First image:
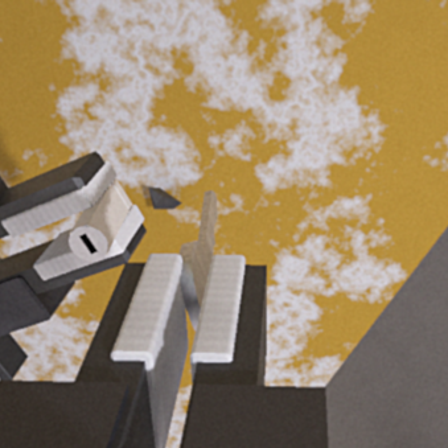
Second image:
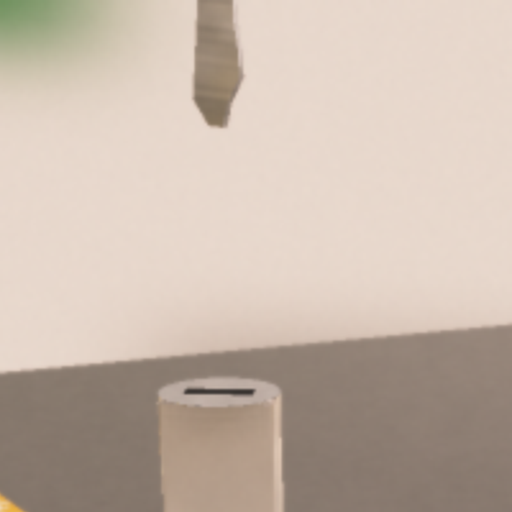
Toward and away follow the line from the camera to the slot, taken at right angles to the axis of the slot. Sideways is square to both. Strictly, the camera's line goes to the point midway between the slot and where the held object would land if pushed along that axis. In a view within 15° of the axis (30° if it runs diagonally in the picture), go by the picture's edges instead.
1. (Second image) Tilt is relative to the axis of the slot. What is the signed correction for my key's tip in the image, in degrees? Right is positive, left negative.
6°
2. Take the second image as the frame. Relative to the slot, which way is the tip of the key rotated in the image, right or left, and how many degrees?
Left, 6 degrees
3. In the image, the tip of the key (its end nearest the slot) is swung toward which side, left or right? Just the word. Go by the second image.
left
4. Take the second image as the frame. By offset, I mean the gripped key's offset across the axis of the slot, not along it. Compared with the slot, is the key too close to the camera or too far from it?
Too far
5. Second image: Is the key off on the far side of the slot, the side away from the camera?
Yes
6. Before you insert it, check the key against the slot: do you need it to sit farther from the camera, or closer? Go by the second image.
Closer
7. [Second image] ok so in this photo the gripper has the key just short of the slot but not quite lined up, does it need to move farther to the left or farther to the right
farther to the left
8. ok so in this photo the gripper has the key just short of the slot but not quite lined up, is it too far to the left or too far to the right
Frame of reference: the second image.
too far to the right
